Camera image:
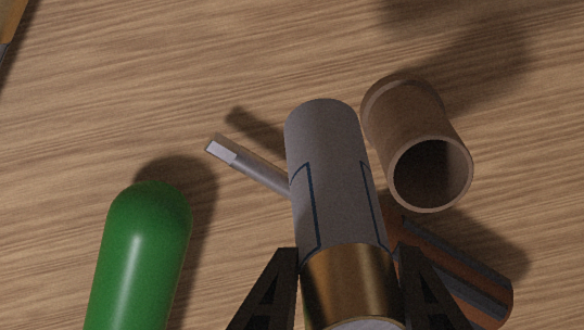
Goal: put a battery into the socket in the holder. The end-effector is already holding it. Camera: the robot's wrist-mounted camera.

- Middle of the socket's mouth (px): (431, 174)
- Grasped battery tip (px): (321, 127)
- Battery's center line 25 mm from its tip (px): (332, 190)
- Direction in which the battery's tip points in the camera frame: [-0.14, -0.65, 0.75]
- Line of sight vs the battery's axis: 39.4 degrees
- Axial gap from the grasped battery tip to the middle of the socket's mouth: 3.9 mm
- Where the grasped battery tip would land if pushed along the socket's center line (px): (320, 122)

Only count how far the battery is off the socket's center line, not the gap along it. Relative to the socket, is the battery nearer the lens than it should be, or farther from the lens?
Nearer

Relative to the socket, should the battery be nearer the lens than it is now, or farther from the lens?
Farther

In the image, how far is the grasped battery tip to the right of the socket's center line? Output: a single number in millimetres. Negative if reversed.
-25.0

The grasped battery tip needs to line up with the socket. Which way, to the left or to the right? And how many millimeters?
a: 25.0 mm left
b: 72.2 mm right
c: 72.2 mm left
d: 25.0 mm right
d

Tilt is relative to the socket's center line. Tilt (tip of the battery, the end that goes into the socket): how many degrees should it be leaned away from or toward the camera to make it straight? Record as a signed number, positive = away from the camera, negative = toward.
16.8°

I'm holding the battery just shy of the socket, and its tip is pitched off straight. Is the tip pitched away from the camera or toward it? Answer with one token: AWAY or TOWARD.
TOWARD
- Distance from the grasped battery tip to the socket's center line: 37.1 mm
